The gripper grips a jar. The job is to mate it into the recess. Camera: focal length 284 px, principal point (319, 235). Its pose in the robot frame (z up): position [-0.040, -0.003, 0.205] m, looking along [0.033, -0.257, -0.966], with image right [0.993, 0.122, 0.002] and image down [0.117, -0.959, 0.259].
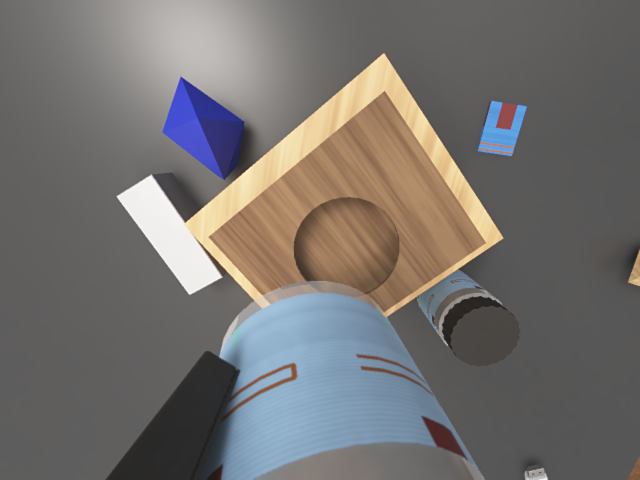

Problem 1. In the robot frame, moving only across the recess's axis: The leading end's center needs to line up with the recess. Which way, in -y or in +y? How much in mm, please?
+y, 8.1 mm

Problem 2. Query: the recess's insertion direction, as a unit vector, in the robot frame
[0.00, 0.00, -1.00]

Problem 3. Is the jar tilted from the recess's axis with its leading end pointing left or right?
Left

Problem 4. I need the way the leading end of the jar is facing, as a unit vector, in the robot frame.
[-0.17, 0.09, -0.98]

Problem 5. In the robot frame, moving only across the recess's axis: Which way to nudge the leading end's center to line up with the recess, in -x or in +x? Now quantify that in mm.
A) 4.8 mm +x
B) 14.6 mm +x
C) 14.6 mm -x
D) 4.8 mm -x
B

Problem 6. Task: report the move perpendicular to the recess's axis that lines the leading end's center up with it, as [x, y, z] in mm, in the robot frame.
[14.6, 8.1, 0.0]

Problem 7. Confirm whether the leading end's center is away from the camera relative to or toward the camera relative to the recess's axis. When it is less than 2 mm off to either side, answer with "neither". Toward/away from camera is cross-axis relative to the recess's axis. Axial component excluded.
Away

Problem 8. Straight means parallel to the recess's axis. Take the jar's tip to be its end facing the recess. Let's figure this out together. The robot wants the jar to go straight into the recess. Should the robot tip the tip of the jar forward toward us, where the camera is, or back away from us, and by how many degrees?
Back away from us, 7 degrees.

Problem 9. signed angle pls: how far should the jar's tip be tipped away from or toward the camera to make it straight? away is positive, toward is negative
+7°

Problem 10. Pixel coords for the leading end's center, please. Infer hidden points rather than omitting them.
(308, 349)

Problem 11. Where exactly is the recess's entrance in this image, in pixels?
(346, 250)

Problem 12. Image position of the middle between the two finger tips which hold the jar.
(325, 459)

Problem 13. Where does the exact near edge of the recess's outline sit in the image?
(341, 197)

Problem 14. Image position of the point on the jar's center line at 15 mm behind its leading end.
(317, 402)

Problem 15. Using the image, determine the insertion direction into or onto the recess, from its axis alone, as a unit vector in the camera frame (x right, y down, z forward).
[0.00, -0.26, 0.97]

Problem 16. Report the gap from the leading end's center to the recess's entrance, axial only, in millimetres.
63.5 mm
